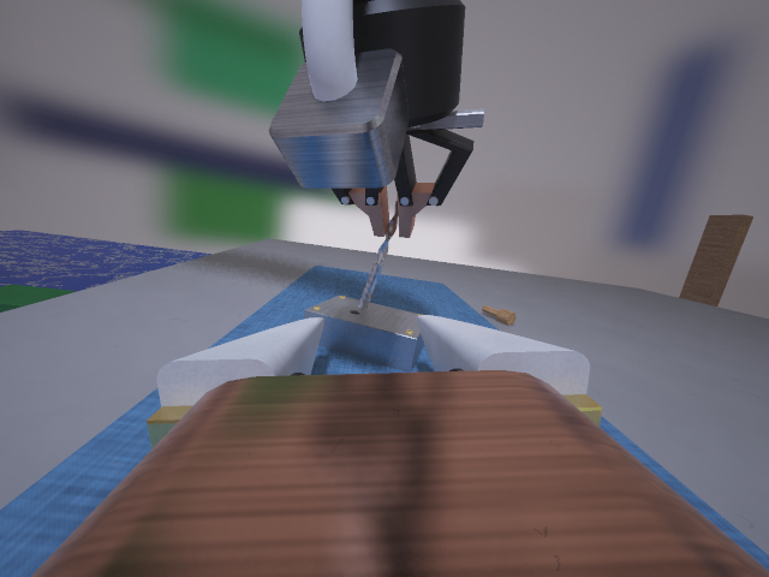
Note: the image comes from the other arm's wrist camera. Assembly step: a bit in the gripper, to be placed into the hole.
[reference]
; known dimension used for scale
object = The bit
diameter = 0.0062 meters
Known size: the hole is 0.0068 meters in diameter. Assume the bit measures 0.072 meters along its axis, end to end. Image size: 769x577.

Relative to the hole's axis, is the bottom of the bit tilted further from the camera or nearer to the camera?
further
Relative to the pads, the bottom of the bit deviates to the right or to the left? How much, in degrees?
left, 18 deg
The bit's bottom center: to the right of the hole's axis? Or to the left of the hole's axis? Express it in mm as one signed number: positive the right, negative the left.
+4.3
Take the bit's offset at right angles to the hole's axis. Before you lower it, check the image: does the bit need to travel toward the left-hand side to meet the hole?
Yes
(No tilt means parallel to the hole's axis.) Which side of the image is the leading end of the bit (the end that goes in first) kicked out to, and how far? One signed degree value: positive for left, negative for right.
11°
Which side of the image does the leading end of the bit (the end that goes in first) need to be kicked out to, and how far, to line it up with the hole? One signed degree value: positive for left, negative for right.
-11°
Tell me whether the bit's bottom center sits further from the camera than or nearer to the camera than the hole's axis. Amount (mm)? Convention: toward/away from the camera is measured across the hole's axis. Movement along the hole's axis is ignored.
Can't tell exactly from this view: somewhere between 2.0 mm further and 13.0 mm further. I'd look again from closer, or from another side.
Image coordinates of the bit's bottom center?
(362, 308)
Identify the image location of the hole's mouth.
(355, 312)
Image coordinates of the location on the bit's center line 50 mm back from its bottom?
(388, 237)
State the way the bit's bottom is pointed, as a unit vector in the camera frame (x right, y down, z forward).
[-0.33, 0.91, 0.25]
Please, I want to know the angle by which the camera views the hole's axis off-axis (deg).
72 deg
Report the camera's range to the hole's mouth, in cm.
19.0 cm
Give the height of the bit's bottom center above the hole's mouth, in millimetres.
1.7 mm
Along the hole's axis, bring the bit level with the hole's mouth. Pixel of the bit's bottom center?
(361, 310)
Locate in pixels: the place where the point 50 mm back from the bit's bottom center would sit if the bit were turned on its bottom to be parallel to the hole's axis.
(373, 232)
